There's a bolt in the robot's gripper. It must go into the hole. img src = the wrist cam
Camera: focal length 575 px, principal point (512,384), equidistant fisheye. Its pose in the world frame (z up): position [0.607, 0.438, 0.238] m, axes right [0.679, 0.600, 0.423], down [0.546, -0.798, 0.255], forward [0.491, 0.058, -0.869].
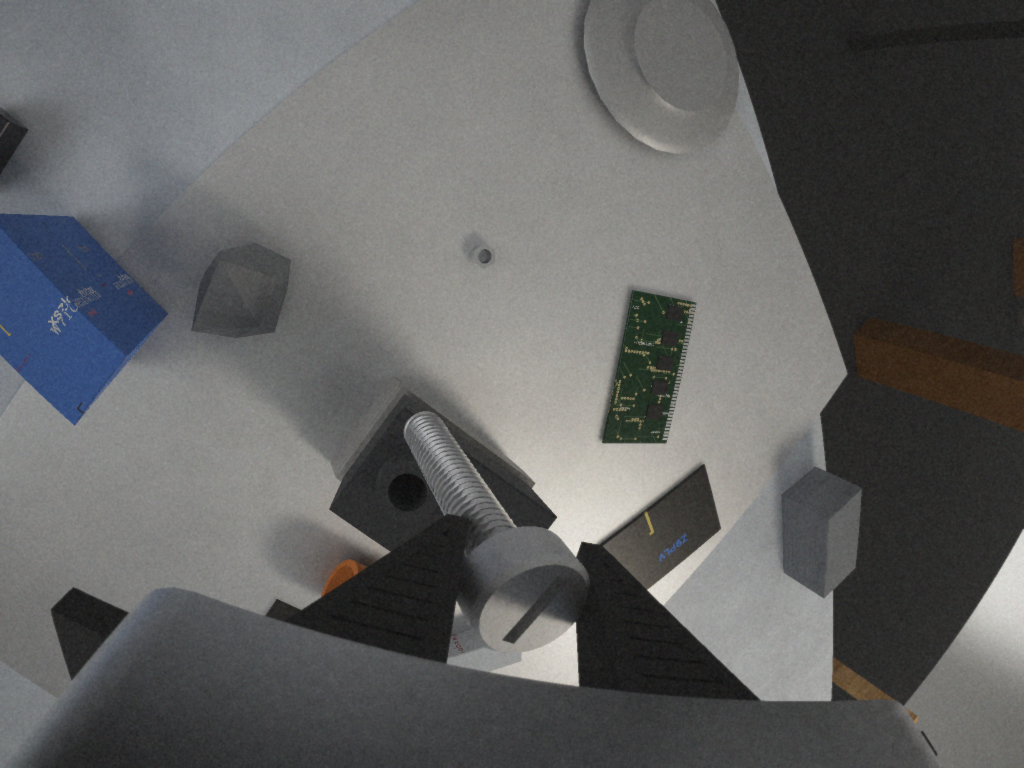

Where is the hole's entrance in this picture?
(407,492)
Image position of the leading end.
(423,429)
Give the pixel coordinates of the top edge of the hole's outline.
(407,473)
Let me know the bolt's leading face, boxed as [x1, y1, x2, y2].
[403, 411, 443, 448]
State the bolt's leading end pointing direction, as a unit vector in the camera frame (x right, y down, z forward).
[-0.38, -0.34, 0.86]
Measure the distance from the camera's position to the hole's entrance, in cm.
18.0 cm
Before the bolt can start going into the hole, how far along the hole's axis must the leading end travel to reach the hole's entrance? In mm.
Hard to tell when looking along the axis: about 0 to 16 mm. A look from the side would settle it.
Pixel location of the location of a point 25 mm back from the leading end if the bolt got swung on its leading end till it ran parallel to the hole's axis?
(426,445)
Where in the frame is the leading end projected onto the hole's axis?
(408,504)
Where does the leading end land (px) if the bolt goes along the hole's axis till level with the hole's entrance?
(422,423)
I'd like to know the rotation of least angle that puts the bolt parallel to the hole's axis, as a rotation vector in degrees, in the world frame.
[-5, -20, -2]
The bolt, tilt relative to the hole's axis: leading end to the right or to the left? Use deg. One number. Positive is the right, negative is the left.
-12
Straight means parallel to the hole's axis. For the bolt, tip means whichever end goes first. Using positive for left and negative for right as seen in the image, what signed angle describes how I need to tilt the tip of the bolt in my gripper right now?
-12°
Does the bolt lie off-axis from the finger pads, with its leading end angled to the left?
Yes
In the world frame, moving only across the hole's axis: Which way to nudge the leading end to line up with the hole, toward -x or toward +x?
+x
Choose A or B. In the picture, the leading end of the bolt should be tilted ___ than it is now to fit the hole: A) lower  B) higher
A
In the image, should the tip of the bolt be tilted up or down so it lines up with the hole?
down
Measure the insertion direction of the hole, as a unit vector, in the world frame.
[0.32, 0.00, -0.95]
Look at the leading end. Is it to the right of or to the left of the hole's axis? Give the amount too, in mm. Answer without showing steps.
5.0 mm right
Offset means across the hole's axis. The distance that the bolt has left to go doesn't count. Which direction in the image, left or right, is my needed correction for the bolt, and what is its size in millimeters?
Left, 5.0 mm
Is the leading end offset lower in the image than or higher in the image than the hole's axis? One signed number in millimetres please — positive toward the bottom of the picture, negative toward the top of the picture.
-21.7
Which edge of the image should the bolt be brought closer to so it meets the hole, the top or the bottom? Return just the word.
bottom
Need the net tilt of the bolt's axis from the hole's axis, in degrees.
21
